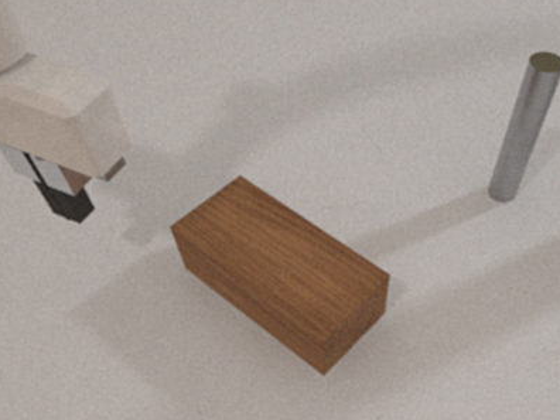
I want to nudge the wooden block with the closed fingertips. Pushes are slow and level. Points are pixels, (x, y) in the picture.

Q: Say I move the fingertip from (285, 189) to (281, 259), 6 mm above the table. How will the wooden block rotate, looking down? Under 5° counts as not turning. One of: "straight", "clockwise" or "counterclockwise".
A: counterclockwise
